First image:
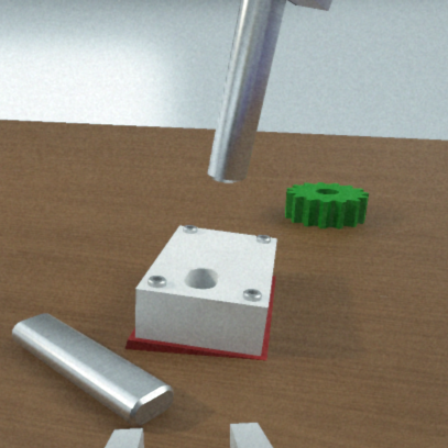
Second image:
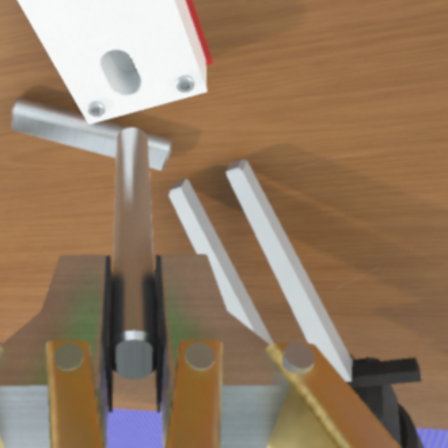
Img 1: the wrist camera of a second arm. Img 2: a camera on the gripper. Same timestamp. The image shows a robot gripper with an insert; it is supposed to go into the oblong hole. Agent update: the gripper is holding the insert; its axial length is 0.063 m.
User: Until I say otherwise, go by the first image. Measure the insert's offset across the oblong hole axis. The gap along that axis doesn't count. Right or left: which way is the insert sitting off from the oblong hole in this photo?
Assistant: right
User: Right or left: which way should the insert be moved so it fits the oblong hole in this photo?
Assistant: left
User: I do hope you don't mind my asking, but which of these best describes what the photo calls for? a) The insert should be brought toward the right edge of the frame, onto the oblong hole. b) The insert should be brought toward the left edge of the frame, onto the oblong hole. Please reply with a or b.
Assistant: b
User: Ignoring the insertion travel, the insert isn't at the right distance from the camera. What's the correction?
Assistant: Move it farther from the camera.
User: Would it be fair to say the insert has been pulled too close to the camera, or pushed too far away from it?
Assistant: pulled
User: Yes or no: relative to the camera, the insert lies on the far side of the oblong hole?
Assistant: No
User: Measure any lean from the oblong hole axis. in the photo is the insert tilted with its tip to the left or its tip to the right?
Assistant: left
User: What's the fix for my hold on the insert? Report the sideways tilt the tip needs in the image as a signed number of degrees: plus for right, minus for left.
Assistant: 7°
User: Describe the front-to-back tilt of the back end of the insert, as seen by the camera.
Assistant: Leaning away from the camera
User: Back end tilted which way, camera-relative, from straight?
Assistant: Away from the camera.
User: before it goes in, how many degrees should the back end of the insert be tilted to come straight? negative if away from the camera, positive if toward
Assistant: +2°
